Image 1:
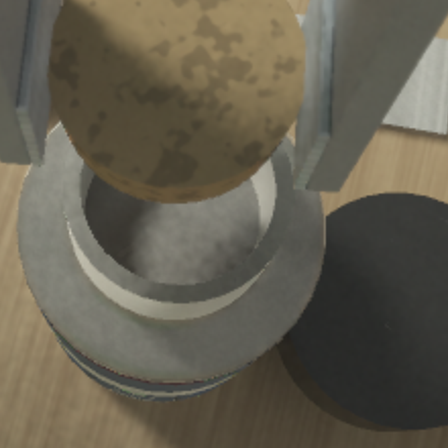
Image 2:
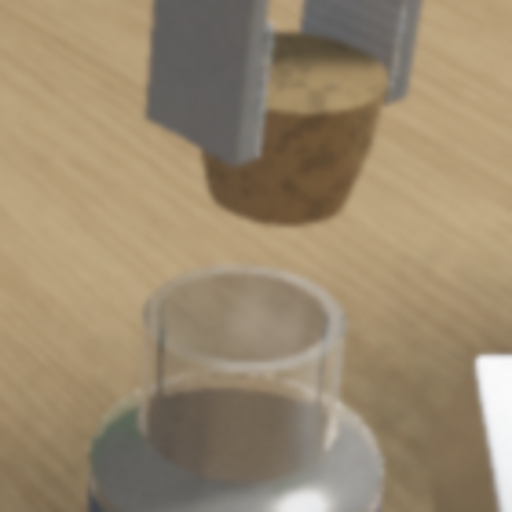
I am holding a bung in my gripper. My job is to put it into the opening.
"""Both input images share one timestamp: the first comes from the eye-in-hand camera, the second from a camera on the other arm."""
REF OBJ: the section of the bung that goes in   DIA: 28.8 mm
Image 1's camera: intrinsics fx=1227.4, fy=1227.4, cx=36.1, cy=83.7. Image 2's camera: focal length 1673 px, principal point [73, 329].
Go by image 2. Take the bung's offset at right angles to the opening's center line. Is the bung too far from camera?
No

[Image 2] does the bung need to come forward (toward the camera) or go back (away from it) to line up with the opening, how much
back, 0.9 mm

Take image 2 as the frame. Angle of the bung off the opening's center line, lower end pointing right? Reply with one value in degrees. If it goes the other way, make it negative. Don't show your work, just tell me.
-2

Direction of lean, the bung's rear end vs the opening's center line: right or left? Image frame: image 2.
Right
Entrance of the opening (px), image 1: [177, 187]
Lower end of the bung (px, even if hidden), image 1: [171, 119]
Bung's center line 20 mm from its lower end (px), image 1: [175, 67]
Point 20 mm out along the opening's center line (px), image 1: [183, 156]
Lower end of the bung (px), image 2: [277, 191]
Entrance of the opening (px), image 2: [243, 315]
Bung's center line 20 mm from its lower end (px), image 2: [290, 81]
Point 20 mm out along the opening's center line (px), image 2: [250, 215]
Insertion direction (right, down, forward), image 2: [0.00, 0.84, 0.54]
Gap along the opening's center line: 25.4 mm
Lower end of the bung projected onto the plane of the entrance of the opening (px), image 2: [267, 320]
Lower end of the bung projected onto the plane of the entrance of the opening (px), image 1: [165, 162]
